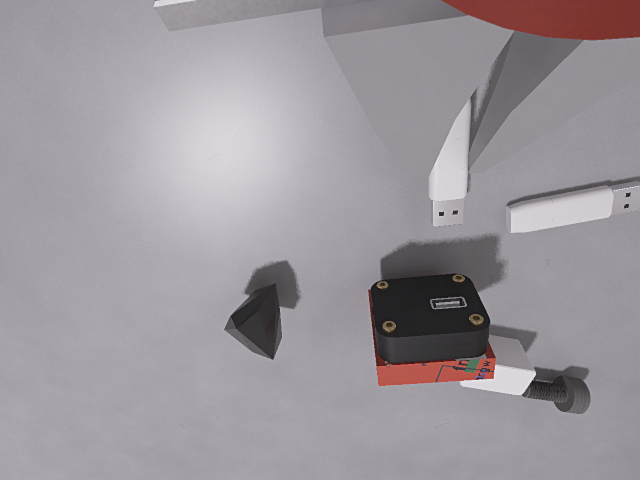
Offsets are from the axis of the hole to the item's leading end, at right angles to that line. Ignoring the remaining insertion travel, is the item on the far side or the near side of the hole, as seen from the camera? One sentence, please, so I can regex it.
It is on the far side.

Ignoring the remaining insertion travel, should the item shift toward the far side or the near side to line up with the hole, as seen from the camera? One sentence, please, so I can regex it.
It should shift toward the near side.

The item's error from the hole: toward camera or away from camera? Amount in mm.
Away from camera, 14.1 mm.

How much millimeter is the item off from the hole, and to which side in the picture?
1.4 mm to the left
